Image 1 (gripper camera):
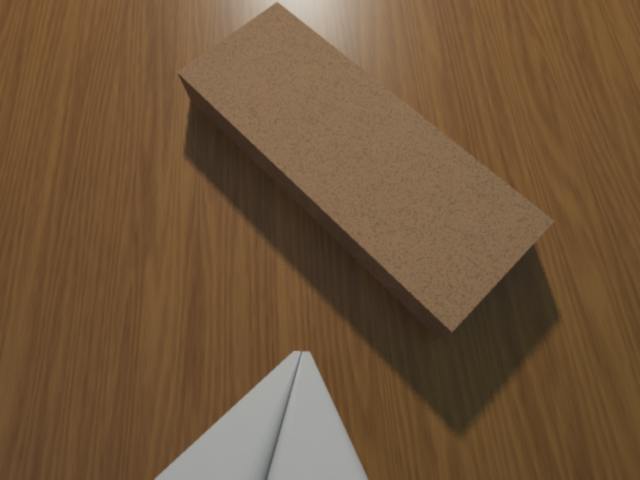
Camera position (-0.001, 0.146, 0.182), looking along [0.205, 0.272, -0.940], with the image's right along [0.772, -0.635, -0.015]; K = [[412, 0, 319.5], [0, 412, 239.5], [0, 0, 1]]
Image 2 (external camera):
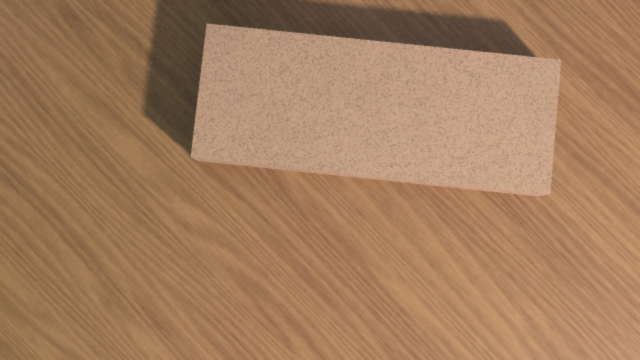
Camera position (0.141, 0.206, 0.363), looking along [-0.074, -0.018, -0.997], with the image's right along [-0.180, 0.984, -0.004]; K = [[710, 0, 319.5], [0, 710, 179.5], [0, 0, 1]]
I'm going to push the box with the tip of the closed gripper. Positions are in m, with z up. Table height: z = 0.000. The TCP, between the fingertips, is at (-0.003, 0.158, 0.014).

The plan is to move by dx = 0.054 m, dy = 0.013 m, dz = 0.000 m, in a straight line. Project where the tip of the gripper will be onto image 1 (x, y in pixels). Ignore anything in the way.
(381, 258)

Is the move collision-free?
No
